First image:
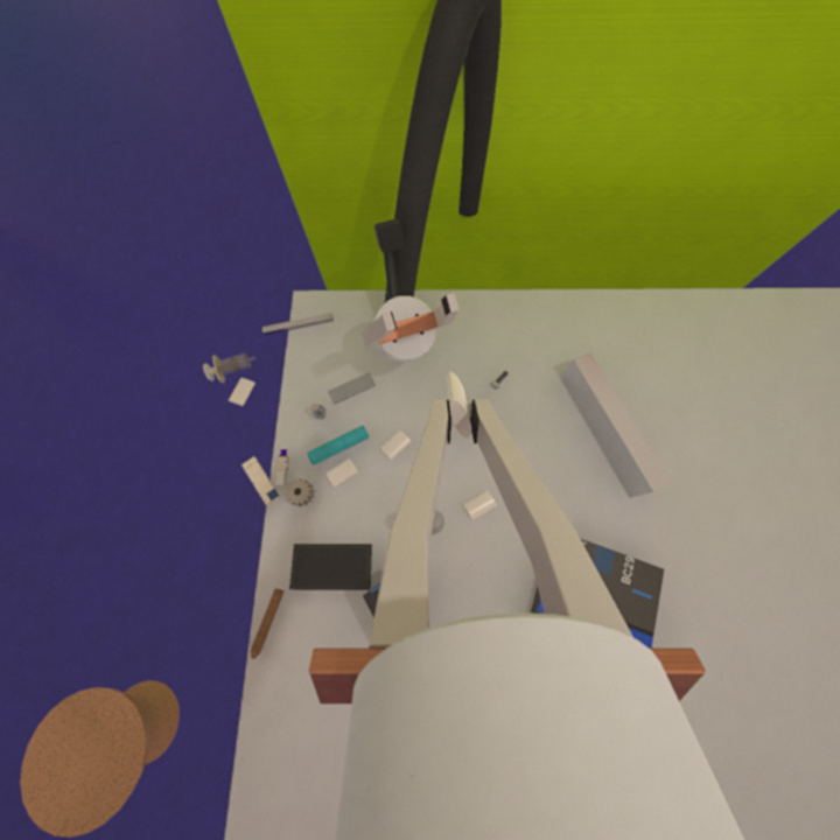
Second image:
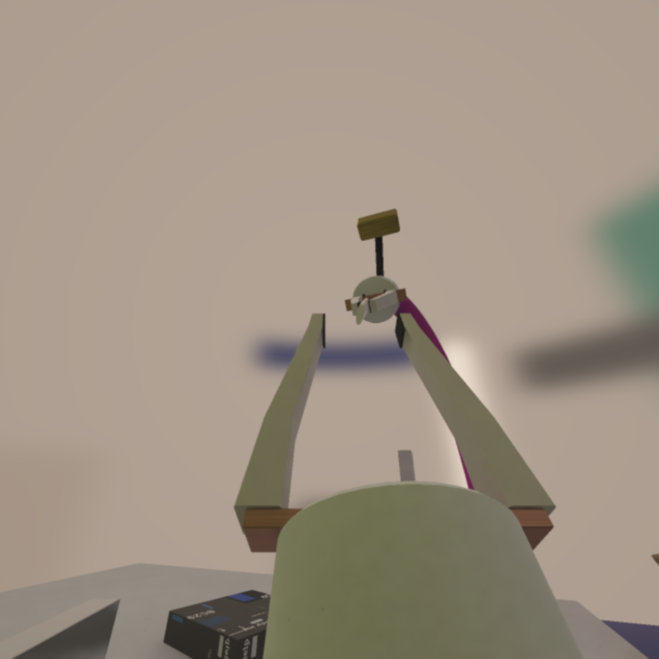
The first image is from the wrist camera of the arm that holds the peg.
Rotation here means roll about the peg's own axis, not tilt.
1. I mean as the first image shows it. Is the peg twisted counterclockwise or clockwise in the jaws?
Counterclockwise
